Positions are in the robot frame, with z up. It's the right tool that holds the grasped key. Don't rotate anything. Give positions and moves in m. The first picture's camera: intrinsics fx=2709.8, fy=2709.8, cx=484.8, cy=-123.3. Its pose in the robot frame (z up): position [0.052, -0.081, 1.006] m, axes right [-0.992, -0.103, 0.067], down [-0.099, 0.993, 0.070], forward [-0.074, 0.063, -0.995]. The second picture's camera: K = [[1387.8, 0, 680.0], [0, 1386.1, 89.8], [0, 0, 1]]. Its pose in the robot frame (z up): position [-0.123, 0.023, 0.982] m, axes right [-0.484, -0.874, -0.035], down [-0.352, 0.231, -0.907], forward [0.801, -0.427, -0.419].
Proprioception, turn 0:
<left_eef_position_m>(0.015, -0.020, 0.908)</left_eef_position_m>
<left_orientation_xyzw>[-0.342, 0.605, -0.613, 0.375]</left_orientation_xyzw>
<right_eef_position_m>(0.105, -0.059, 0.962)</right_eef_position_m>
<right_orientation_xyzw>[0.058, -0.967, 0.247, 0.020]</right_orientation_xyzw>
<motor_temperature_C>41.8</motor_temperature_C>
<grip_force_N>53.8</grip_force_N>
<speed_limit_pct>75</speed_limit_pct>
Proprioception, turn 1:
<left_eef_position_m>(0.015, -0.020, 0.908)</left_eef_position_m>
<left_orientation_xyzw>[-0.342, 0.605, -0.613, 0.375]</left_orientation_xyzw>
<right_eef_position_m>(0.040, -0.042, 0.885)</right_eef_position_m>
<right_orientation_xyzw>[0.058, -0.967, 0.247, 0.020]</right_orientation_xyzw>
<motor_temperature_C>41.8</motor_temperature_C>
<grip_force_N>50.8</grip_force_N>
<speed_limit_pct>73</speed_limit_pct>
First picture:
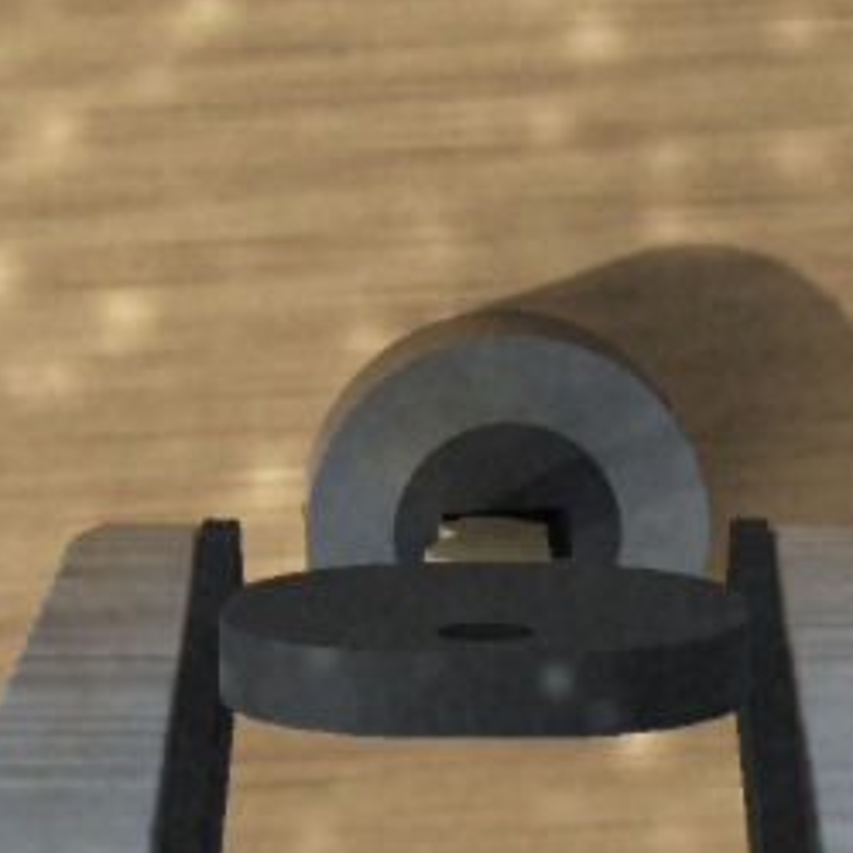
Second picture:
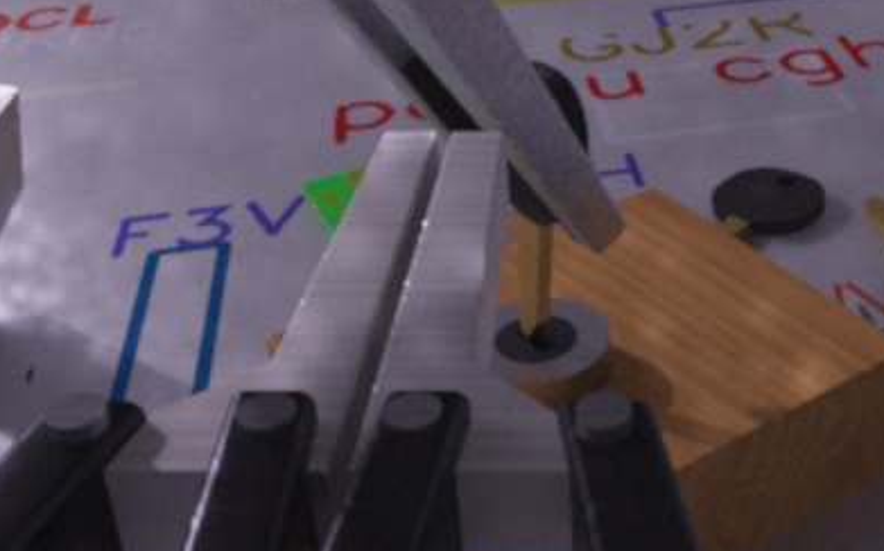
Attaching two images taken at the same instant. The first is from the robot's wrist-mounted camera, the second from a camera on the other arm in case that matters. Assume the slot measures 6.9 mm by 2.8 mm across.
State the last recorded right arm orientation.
[0.058, -0.967, 0.247, 0.020]
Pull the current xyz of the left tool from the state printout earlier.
(0.015, -0.020, 0.908)
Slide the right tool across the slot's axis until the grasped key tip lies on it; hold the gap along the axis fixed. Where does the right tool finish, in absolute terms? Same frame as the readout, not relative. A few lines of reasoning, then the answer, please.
Now at (0.040, -0.042, 0.885)
Move by (-0.001, 0.000, 0.000)
x: 0.040 - 0.001 = 0.039
y: -0.042 + 0.000 = -0.042
z: 0.885 + 0.000 = 0.885
Answer: (0.039, -0.042, 0.885)
